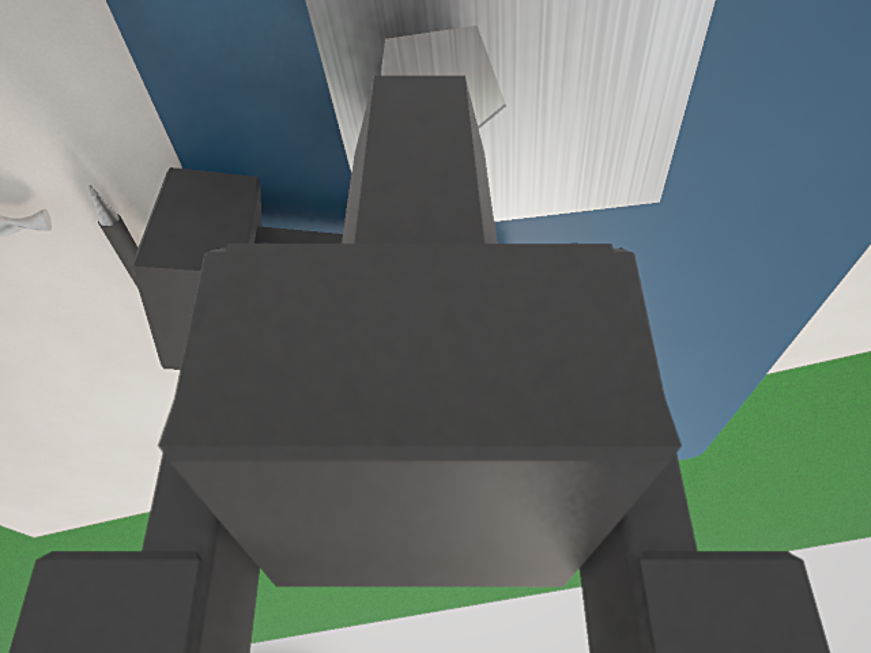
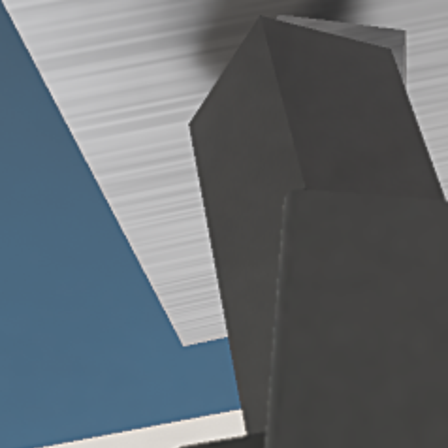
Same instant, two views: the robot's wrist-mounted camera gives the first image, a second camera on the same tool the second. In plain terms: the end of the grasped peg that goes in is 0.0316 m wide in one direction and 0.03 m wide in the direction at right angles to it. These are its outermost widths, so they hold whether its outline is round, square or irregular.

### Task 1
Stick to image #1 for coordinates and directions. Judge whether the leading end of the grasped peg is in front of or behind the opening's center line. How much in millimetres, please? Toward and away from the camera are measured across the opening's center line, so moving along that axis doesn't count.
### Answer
Behind, 5.4 mm
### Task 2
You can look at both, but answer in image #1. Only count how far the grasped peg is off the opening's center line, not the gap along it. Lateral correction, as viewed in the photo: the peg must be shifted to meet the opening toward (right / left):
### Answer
Right
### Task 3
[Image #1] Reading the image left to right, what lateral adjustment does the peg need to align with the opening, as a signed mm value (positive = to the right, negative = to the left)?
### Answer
+4.8 mm
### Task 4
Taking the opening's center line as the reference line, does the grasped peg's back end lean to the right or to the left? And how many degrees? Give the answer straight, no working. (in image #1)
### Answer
Left, 1.3 degrees
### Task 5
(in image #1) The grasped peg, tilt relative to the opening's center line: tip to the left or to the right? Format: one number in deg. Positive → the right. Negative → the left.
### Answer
1.3
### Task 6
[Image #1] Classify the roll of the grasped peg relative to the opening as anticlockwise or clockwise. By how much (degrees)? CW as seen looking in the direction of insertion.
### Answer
Clockwise, 7.4 degrees
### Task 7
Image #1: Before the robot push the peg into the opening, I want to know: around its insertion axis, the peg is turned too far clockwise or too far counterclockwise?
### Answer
Too far clockwise
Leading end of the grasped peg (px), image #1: (419, 131)
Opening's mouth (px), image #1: (437, 94)
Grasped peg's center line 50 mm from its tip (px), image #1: (419, 284)
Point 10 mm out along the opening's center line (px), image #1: (439, 116)
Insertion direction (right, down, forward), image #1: [-0.02, -0.77, 0.63]
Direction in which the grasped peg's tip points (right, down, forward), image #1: [0.00, -0.77, 0.63]
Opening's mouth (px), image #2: (324, 102)
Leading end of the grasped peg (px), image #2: (298, 111)
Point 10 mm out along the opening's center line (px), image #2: (338, 147)
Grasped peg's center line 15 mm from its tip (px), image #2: (318, 184)
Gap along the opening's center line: 6.6 mm
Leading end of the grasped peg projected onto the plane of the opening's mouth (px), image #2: (290, 81)
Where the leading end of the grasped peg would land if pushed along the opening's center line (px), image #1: (419, 117)
